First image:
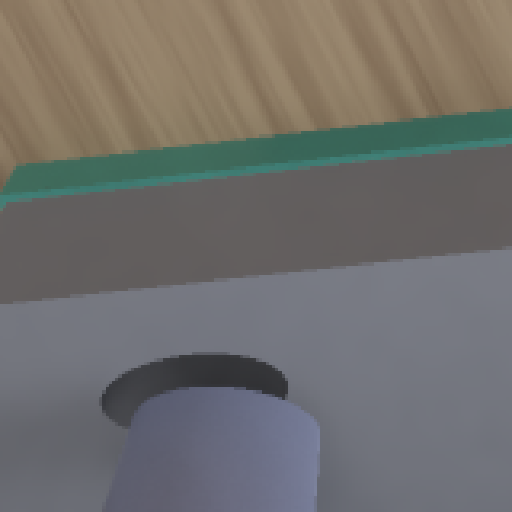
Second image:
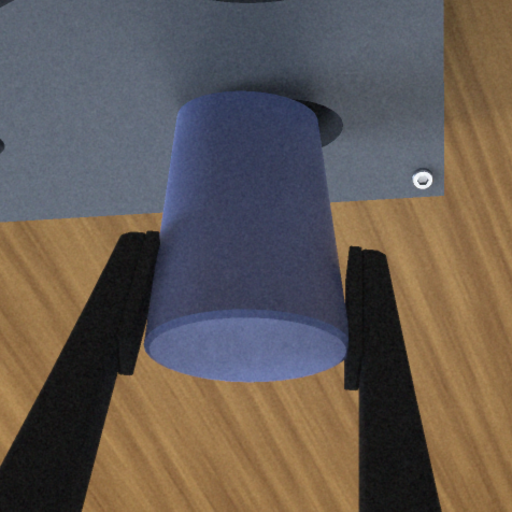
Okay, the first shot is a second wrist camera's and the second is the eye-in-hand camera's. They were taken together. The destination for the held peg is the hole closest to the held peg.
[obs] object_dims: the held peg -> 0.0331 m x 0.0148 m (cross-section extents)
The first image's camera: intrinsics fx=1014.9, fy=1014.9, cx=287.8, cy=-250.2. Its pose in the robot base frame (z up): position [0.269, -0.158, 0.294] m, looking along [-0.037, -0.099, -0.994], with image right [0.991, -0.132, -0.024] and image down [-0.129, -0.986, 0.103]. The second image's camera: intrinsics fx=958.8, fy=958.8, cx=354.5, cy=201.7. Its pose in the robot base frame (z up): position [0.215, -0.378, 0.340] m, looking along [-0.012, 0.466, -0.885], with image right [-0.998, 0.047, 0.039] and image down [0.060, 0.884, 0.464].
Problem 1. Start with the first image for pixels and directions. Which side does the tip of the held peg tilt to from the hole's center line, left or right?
right
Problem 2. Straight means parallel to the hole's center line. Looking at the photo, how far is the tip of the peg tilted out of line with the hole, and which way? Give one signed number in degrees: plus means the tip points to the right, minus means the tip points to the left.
4°
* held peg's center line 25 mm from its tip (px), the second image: [248, 168]
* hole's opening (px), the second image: [273, 128]
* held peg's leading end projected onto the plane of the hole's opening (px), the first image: [227, 413]
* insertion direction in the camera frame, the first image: [0.02, -0.10, 0.99]
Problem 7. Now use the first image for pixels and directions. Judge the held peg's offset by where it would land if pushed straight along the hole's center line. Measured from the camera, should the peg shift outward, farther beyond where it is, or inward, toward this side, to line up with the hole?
Inward
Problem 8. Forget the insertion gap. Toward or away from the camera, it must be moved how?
Toward the camera
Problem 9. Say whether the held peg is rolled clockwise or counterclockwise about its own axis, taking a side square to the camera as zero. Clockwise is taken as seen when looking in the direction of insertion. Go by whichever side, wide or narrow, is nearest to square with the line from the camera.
counterclockwise
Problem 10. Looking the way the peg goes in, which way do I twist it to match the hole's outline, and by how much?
Counterclockwise, 8°
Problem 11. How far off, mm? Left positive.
-6.3 mm
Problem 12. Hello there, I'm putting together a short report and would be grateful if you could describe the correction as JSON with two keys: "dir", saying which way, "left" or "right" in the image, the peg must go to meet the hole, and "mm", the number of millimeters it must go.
{"dir": "left", "mm": 6.3}
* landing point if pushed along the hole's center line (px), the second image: [248, 114]
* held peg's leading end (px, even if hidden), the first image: [226, 423]
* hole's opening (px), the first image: [194, 395]
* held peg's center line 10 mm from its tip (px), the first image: [217, 467]
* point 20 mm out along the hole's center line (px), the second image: [269, 164]
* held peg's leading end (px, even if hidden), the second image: [248, 118]
